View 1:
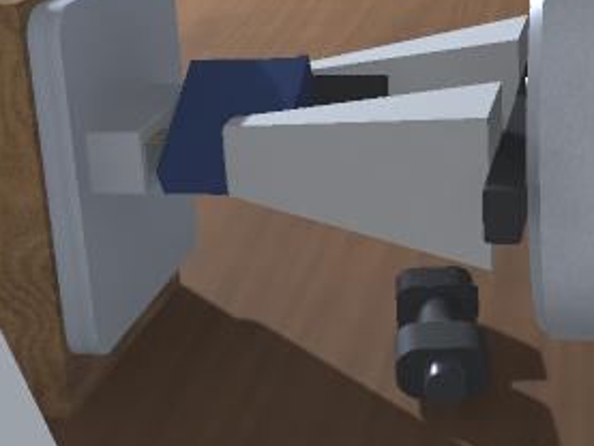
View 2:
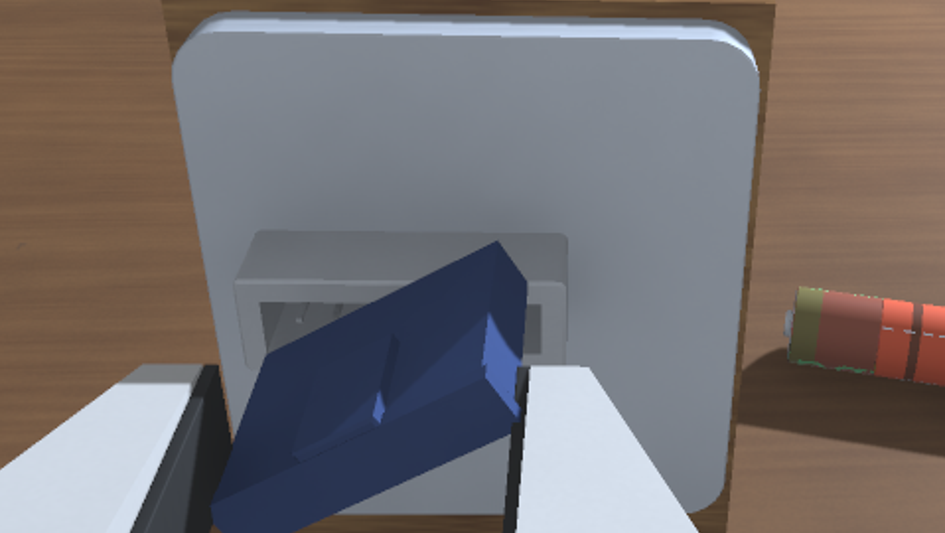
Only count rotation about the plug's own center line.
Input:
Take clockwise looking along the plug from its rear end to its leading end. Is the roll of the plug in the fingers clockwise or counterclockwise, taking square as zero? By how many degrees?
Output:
30.3 degrees counterclockwise
